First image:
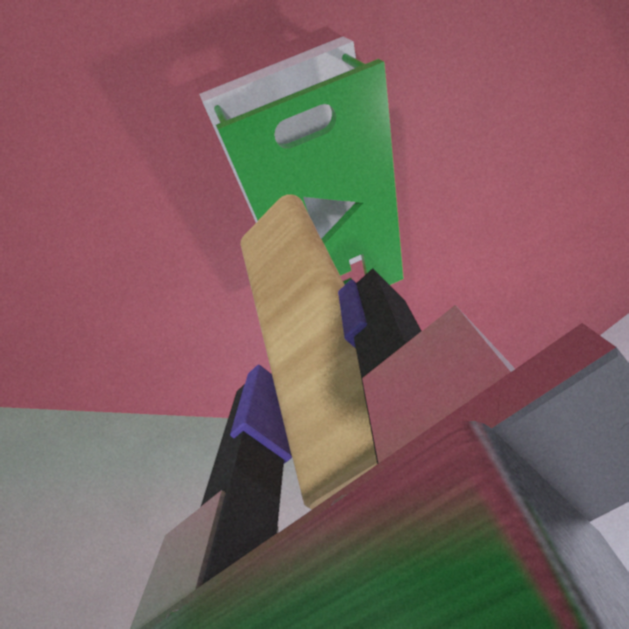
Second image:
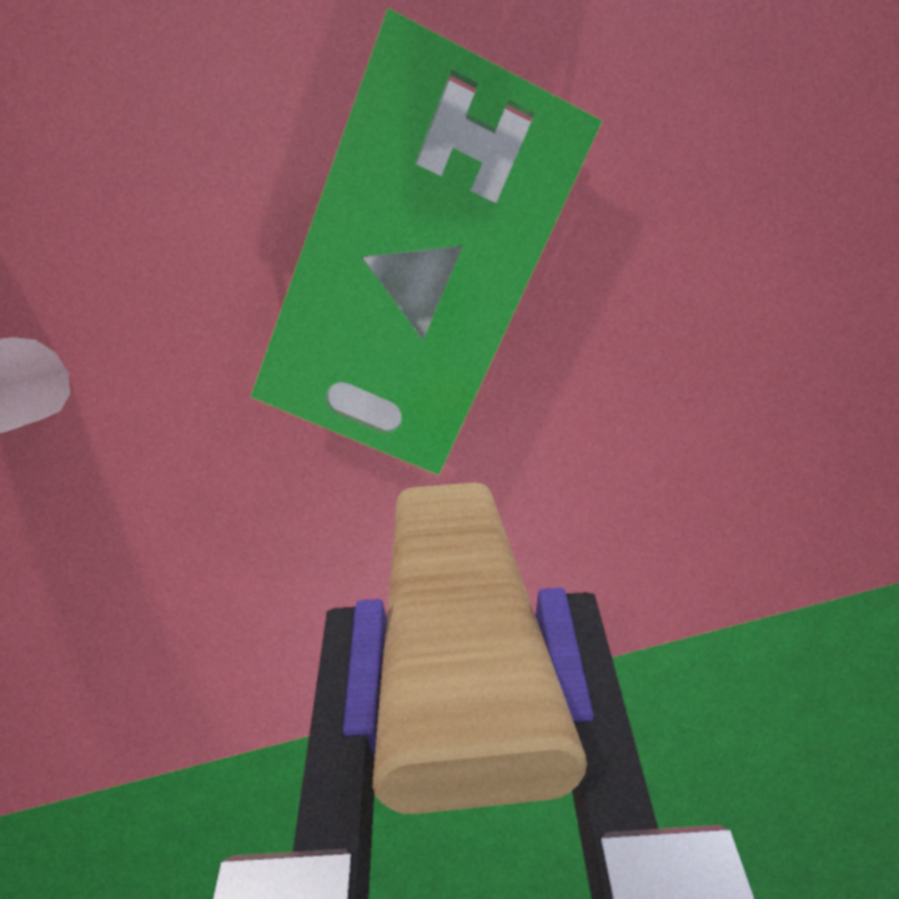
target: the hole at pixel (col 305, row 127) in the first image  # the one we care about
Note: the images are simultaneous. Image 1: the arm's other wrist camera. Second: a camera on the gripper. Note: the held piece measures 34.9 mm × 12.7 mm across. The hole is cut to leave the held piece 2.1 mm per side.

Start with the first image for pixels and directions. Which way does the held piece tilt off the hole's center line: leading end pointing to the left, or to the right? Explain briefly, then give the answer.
Leading end at [271, 224]
50 mm back along its center line: [298, 299]
If it were straight, that would be at [305, 297]
The difference has a component of 7.8 px to the left
At about 2.76 px/mm, that's 7.8 / 2.76 = 2.8 mm
Its rear end leans asin(2.8 / 50) = 3° that way, so its leading end points to the right
Answer: right
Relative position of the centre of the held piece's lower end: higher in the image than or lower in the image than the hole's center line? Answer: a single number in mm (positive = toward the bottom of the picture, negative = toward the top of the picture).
10.6
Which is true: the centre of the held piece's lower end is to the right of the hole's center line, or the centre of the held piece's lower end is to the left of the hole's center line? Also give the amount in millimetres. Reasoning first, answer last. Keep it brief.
Leading end at [271, 224], hole at [305, 127]
Gap along the axis ≈ 79.2 mm
Pushed straight in, it lands at [237, 154]
Its miss has a component of 70.5 px to the left
Scale that way ≈ 1.67 px/mm
Offset = 70.5 / 1.67 = 42.2 mm
Answer: left, 42.2 mm
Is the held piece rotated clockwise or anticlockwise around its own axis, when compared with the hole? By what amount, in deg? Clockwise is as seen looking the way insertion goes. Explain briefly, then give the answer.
Across its leading end, its midline runs from [247, 248] to [296, 198]
Matched to the hole, that would run from [237, 237] to [304, 211]
So it's rolled about 27° anticlockwise
Answer: anticlockwise, 27°
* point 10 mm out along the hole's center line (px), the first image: [311, 133]
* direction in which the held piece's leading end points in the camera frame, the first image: [-0.27, -0.68, 0.68]
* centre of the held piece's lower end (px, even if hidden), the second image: [444, 500]
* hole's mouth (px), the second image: [363, 408]
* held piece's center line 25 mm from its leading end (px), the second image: [448, 531]
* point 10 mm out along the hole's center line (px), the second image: [360, 412]
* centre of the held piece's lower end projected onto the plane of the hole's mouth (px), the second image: [443, 443]
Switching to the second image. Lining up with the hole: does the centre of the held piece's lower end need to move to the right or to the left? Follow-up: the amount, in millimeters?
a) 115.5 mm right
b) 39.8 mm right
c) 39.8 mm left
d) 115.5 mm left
c
